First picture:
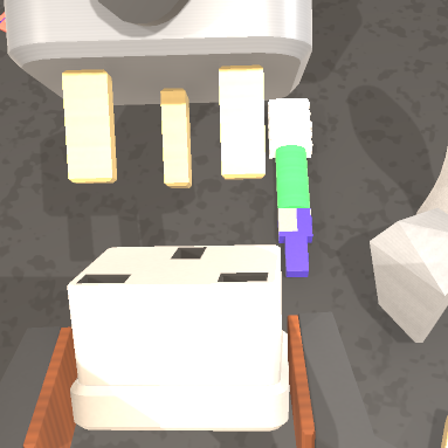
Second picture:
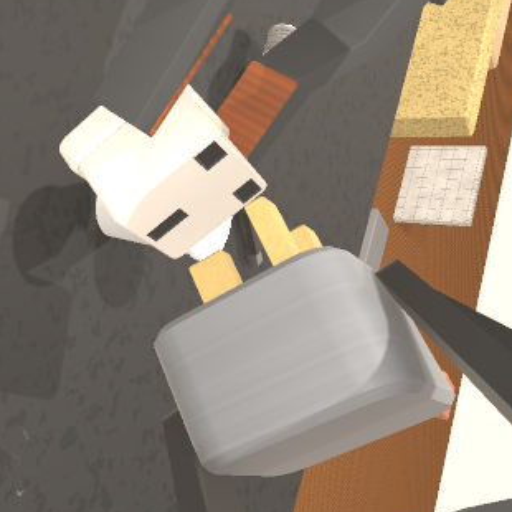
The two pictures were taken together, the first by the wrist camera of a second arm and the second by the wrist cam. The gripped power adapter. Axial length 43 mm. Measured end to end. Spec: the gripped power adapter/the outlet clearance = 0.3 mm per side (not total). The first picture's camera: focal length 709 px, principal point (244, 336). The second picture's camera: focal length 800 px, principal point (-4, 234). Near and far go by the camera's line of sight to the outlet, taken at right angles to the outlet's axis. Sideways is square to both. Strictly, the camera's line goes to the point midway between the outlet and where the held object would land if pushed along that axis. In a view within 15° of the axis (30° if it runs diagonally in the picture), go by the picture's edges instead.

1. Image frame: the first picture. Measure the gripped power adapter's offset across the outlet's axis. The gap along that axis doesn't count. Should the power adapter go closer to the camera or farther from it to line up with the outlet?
Farther
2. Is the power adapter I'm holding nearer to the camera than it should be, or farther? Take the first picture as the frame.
It's nearer than it should be.
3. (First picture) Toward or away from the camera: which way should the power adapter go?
Away from the camera
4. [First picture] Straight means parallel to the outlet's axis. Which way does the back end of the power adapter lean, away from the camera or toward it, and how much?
Away from the camera, 11 degrees.
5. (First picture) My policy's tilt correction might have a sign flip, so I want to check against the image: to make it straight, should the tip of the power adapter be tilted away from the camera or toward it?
The tip should be tilted away from the camera.
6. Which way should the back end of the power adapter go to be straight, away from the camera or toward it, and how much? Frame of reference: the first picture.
Toward the camera, 11 degrees.
